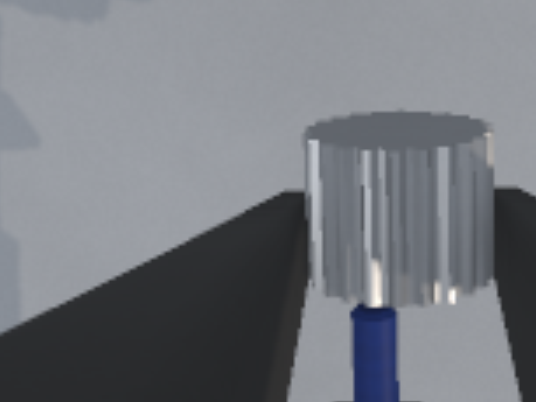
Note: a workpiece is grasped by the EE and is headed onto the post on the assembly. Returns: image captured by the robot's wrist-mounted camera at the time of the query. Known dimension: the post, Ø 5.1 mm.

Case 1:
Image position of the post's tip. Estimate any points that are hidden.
[373, 306]

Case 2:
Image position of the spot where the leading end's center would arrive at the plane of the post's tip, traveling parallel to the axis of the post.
[401, 310]

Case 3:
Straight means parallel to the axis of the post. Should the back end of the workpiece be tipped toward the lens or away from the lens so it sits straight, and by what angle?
Toward the lens, 2°

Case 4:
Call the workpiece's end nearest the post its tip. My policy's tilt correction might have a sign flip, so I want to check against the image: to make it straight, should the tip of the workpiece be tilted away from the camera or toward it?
The tip should be tilted away from the camera.

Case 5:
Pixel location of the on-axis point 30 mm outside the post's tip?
[367, 39]

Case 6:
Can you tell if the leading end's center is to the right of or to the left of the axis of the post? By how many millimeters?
Right, 3 mm

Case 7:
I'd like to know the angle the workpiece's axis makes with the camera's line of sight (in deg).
70°

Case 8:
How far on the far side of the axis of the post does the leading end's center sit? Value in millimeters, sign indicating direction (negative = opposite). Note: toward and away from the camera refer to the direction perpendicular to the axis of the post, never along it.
-1

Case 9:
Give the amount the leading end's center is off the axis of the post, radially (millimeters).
3 mm
